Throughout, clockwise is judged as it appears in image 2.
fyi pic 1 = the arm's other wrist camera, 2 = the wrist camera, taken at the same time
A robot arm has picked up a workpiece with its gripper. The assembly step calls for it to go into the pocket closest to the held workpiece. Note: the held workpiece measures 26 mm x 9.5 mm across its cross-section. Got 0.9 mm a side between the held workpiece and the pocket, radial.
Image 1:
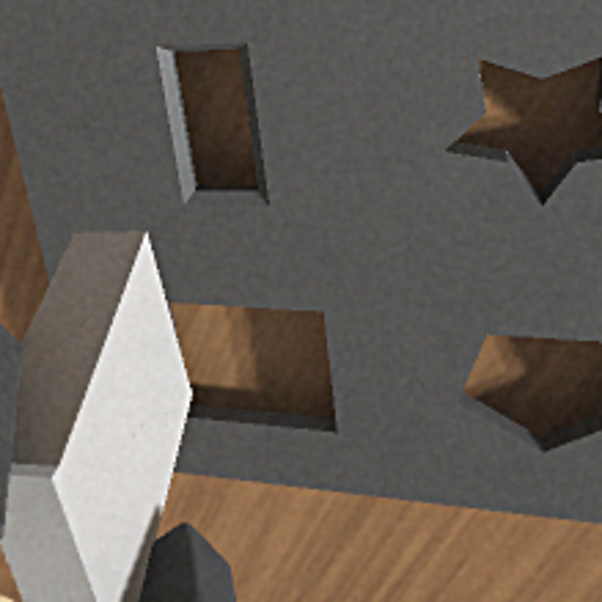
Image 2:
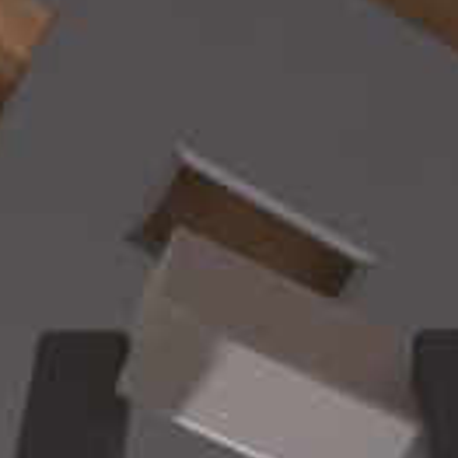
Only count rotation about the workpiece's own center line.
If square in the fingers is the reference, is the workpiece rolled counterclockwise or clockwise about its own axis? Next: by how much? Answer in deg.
26° clockwise
